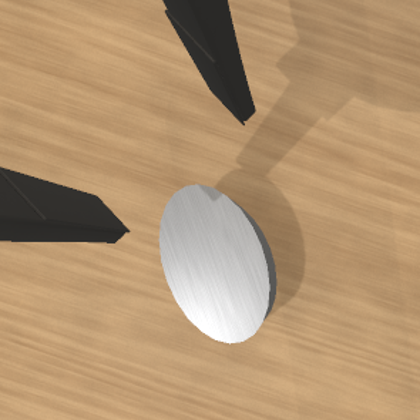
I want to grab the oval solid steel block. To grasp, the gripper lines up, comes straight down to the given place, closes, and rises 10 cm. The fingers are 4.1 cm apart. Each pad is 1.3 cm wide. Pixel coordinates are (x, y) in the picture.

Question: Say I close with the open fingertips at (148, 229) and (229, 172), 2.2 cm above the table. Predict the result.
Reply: It slips out of the fingers as they lift.
